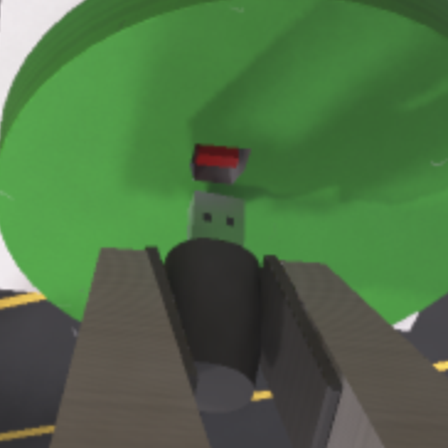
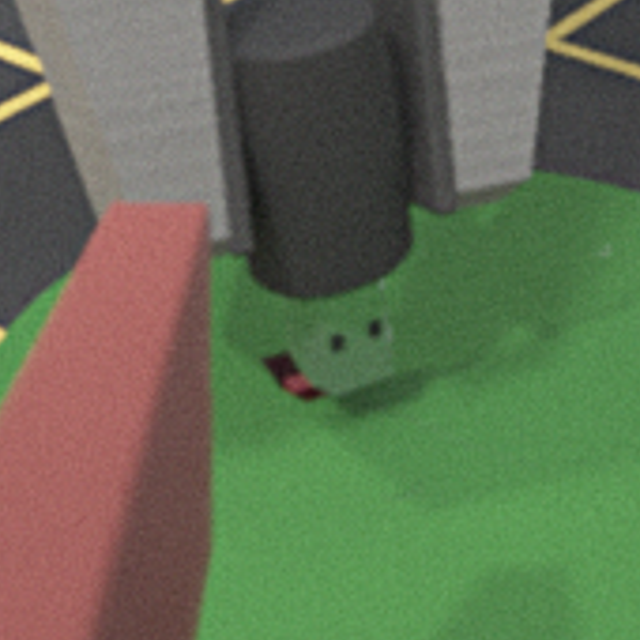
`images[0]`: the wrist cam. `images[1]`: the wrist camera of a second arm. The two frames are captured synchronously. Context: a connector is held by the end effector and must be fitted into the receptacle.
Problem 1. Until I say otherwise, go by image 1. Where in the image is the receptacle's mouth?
(218, 164)
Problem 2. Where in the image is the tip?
(214, 209)
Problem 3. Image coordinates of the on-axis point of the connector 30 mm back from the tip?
(207, 359)
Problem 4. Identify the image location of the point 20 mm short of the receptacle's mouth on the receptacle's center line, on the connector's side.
(227, 259)
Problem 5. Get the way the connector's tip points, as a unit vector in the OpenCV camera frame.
[0.19, -0.70, 0.69]
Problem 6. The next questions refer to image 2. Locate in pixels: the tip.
(348, 364)
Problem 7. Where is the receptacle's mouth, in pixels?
(319, 369)
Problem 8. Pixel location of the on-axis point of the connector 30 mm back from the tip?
(302, 74)
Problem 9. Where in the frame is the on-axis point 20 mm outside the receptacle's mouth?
(311, 182)
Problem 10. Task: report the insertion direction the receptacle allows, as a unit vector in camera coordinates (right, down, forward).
[0.01, 0.89, 0.45]
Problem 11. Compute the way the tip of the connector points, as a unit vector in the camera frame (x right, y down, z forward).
[0.10, 0.87, 0.48]
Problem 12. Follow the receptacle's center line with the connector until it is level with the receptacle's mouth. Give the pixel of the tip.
(349, 403)
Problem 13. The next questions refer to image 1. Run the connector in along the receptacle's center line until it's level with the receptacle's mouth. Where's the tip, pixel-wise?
(212, 190)
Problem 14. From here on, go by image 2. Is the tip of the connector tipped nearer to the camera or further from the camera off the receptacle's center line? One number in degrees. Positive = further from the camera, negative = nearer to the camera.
2.0
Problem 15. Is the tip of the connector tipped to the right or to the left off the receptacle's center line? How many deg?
right, 5.3 degrees
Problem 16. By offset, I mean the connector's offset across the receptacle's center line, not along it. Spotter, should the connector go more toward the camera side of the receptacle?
No
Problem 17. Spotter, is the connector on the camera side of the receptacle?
Yes
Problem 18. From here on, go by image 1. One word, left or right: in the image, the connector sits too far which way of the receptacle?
left
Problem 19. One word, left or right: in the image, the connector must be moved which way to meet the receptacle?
right
